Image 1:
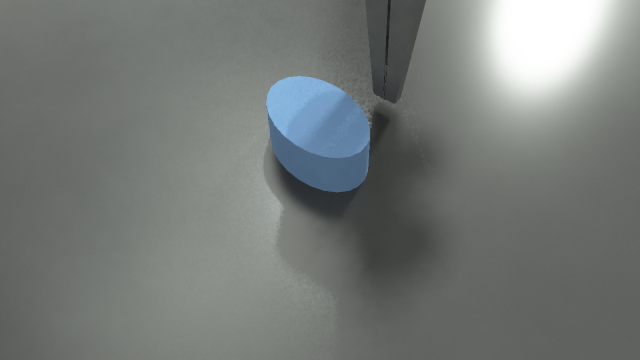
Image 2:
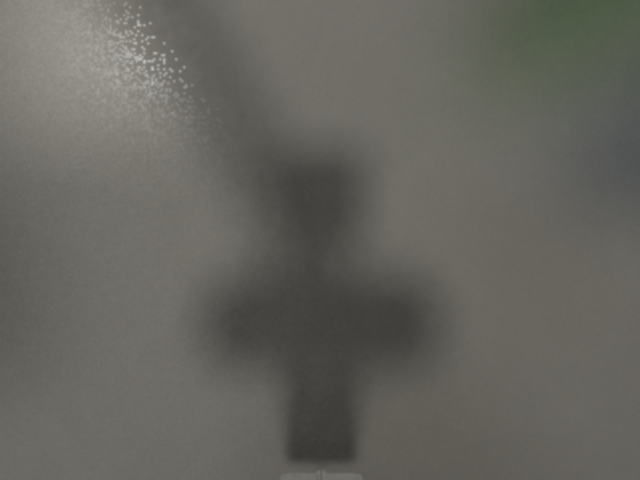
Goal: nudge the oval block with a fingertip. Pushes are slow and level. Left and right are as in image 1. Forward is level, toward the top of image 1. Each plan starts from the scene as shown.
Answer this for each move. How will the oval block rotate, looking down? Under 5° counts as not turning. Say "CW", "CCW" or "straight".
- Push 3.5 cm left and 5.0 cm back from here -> CW
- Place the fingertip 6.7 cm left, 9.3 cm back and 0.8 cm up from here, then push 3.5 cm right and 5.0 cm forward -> CCW
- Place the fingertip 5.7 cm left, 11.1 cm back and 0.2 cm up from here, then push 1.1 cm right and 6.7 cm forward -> straight
